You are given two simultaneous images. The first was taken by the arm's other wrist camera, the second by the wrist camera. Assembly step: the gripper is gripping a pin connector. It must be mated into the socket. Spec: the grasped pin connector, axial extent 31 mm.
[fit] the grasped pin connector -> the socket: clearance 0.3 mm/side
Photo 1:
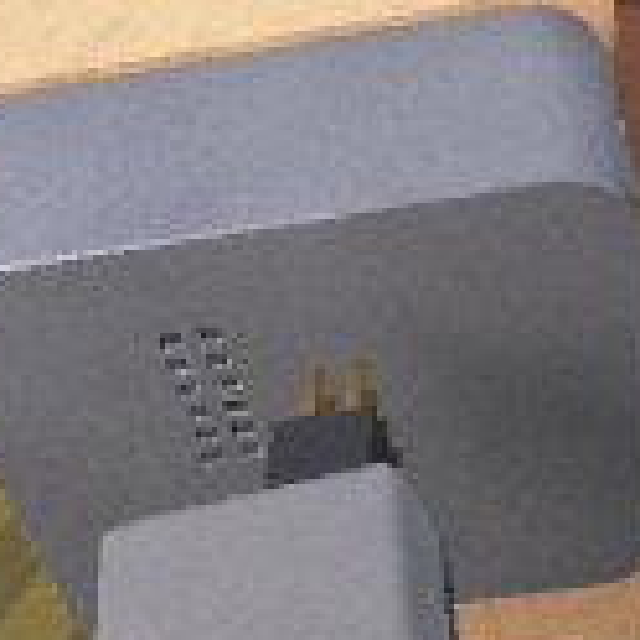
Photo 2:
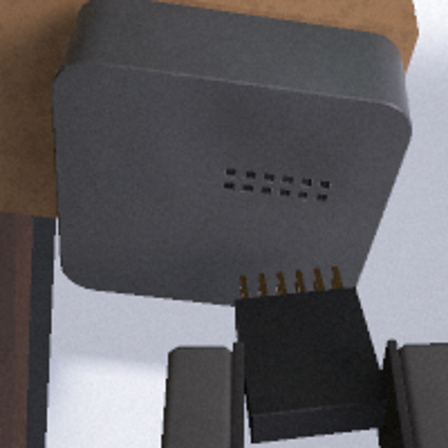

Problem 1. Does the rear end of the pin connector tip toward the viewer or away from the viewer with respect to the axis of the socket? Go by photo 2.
Toward
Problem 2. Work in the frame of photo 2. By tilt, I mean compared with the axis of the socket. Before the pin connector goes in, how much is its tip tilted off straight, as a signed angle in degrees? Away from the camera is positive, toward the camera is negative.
+4°
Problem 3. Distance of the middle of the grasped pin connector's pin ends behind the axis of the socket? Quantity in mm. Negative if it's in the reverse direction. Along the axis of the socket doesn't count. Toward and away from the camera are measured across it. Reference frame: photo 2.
14.5
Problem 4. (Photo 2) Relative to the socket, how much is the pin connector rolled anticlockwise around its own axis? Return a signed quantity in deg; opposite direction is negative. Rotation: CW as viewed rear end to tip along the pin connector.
8
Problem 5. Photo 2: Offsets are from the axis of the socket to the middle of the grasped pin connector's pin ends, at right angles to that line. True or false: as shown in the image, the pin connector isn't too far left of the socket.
True
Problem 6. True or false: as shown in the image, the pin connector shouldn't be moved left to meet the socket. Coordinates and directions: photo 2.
False
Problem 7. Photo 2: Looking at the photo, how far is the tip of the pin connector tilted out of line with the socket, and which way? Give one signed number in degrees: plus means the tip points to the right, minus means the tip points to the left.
-10°
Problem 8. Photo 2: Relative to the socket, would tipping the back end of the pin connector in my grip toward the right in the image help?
No
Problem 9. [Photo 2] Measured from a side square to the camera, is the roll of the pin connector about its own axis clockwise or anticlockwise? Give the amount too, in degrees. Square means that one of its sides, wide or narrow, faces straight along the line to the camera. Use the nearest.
Clockwise, 9°
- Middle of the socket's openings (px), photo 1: [212, 399]
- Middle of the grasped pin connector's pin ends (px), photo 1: [368, 442]
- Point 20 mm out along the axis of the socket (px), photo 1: [217, 598]
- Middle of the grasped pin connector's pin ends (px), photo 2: [288, 279]
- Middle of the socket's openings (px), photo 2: [276, 185]
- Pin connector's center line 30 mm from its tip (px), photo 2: [318, 416]
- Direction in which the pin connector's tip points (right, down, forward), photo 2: [-0.13, -0.64, 0.76]
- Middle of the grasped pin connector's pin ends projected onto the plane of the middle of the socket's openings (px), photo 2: [289, 238]
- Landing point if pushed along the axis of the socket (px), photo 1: [359, 342]
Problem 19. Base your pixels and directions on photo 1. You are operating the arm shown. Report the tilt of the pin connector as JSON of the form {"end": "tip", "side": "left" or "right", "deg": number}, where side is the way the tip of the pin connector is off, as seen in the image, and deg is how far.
{"end": "tip", "side": "right", "deg": 7}
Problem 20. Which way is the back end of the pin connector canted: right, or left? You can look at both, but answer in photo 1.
It's canted left.
